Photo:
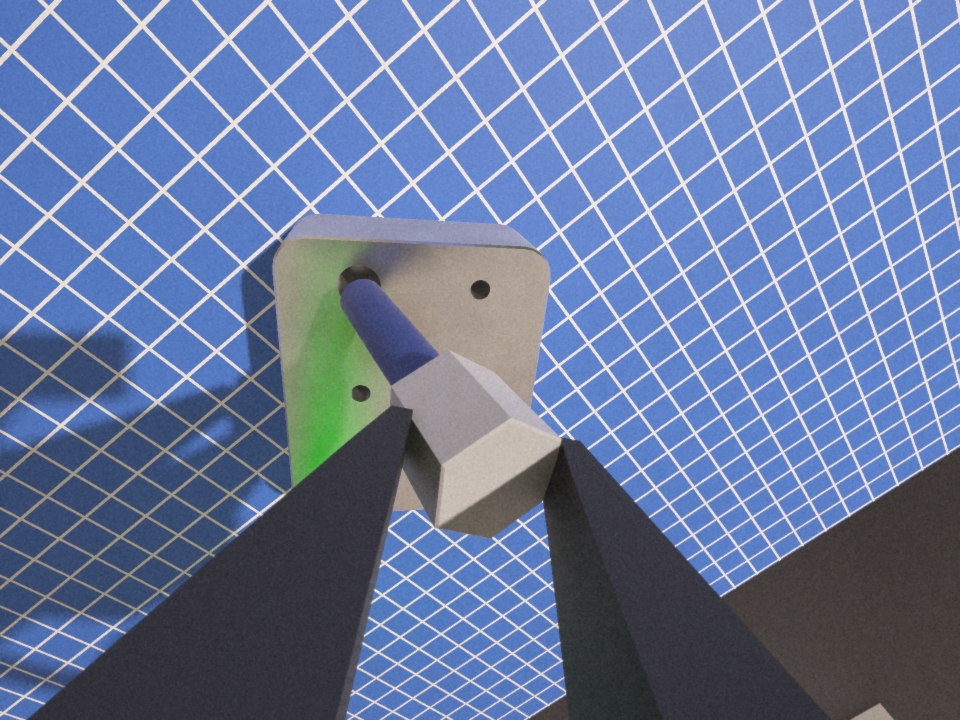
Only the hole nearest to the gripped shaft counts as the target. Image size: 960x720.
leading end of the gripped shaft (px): (362, 299)
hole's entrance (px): (359, 286)
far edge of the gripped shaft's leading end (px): (360, 320)
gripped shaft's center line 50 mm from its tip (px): (414, 369)
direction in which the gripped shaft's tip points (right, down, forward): [-0.45, -0.45, 0.77]
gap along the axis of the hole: 13.6 mm
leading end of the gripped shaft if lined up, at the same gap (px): (357, 298)
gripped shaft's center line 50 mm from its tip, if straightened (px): (356, 367)
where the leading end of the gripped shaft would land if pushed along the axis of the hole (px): (363, 287)

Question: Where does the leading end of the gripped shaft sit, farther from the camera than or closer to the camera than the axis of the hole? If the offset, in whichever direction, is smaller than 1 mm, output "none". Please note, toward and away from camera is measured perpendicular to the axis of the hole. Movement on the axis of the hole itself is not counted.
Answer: none

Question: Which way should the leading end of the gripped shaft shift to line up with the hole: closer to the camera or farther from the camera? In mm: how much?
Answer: closer, 0.3 mm

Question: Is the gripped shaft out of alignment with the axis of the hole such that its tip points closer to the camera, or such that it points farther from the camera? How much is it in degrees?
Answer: 0°
